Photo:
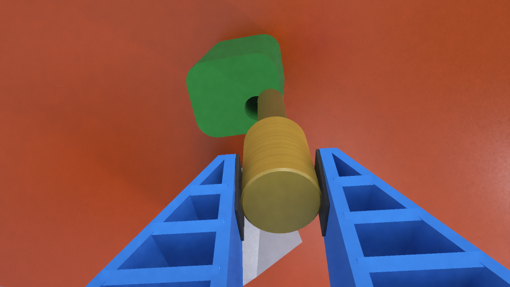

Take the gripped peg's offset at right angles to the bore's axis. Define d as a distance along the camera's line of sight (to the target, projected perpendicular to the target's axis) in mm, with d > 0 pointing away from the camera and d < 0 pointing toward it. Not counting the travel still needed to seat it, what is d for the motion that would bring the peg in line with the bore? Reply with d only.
7.6
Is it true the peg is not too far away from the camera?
Yes
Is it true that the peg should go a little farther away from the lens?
Yes
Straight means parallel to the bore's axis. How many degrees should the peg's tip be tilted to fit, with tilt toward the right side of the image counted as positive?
5°
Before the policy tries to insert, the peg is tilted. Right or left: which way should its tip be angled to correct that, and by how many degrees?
Right, 5 degrees
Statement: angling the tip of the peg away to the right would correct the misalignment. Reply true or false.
true
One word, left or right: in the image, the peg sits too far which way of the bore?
right
